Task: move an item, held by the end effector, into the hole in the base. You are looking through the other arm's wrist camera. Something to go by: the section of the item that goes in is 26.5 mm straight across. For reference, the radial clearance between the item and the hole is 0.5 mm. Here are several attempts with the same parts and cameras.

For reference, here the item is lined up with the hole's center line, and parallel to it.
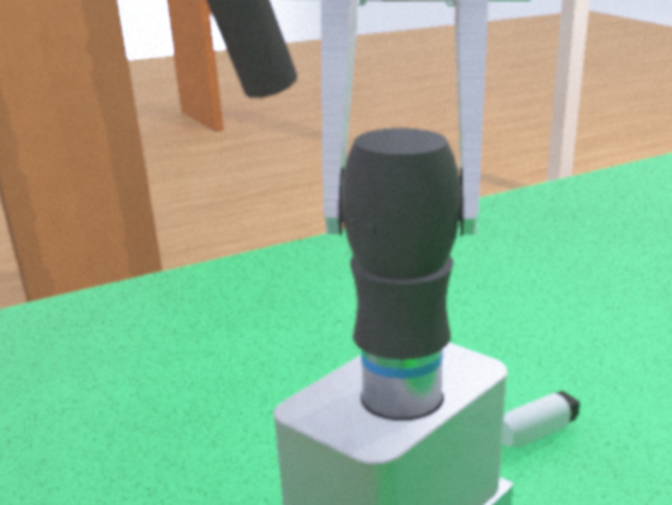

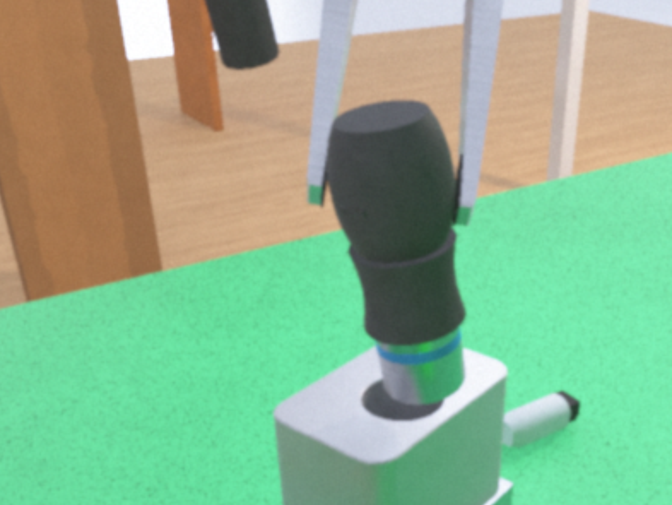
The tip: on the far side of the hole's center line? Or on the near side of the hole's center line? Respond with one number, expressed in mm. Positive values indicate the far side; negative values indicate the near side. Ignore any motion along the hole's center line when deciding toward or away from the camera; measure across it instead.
-7.1

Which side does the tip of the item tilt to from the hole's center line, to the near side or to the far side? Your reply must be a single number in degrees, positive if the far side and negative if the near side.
+2.3

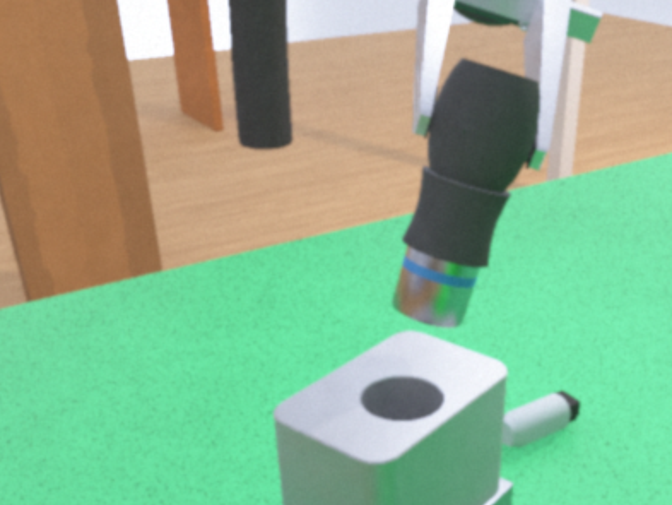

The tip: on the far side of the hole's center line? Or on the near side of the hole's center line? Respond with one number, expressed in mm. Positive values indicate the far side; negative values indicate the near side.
+32.9

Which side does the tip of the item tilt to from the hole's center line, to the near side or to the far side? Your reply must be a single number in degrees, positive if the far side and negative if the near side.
-10.9

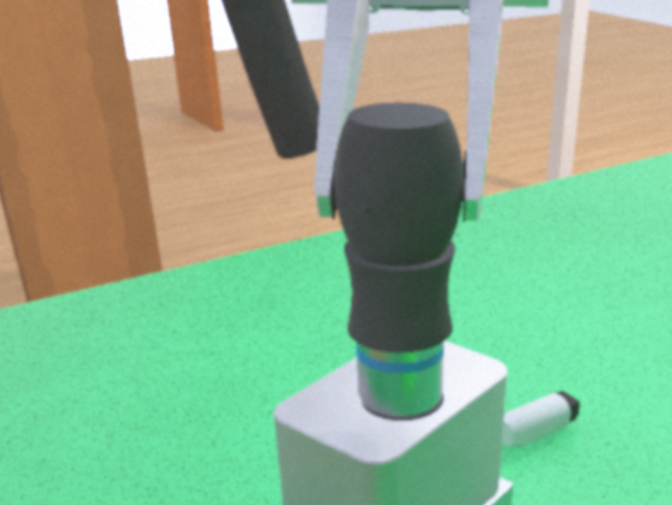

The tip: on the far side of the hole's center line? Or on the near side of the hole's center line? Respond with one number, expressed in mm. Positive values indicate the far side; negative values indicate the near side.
-15.0

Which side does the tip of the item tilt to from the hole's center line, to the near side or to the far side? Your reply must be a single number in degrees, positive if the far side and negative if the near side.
0.0

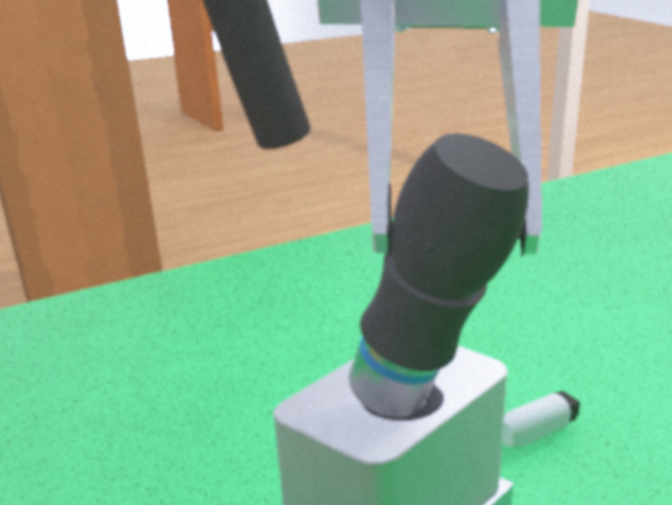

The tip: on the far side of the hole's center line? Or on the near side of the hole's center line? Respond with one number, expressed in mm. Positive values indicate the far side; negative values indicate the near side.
-4.3

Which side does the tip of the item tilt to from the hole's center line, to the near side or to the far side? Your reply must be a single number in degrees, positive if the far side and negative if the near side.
+11.6

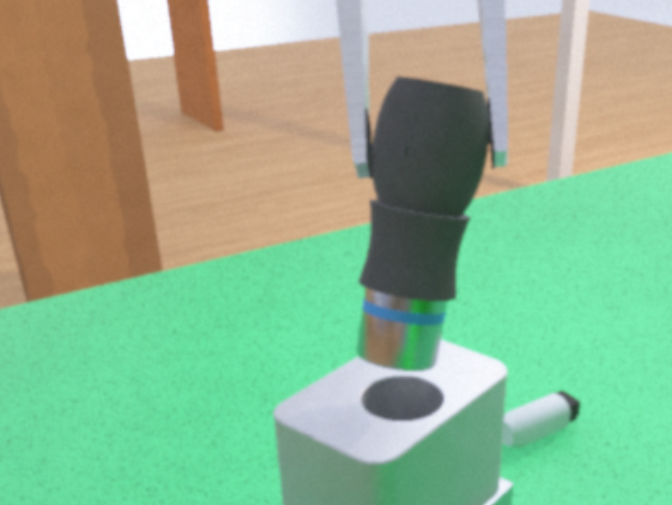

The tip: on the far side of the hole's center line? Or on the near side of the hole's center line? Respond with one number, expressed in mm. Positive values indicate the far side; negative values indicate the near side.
+0.2

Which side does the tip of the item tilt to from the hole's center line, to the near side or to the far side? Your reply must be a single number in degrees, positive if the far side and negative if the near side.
-14.8

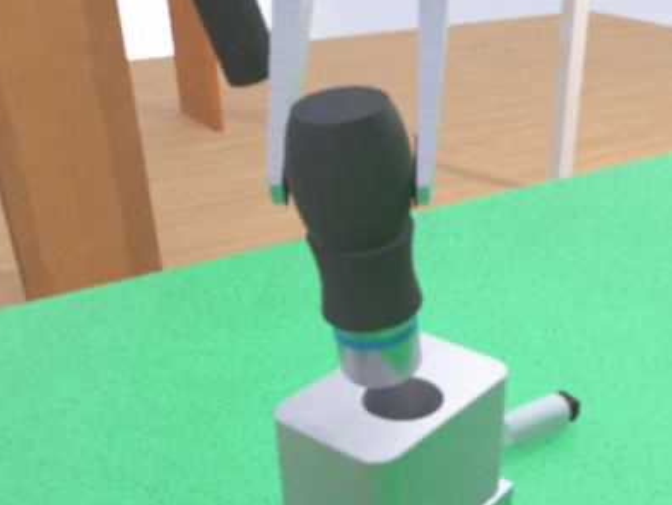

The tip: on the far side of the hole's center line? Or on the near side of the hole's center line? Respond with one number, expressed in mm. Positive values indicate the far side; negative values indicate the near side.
-1.5

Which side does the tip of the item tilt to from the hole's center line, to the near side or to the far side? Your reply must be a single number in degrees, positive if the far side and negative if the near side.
+6.6

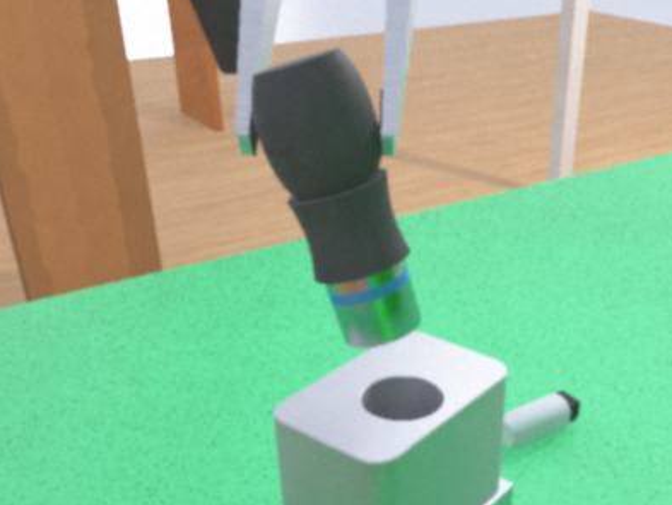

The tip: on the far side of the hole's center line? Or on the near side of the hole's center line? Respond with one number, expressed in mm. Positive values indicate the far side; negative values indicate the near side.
+5.9

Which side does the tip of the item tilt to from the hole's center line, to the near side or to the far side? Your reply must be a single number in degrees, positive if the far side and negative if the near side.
-7.1
